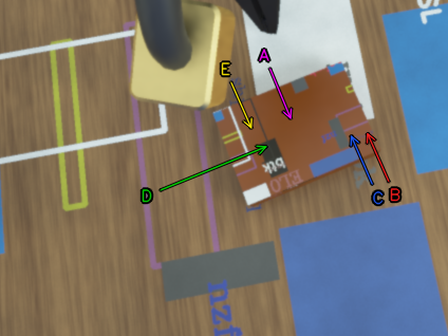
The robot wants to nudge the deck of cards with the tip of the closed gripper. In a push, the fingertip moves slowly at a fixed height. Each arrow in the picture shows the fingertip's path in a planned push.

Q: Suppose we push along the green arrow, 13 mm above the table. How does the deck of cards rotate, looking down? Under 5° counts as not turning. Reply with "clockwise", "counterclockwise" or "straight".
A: straight
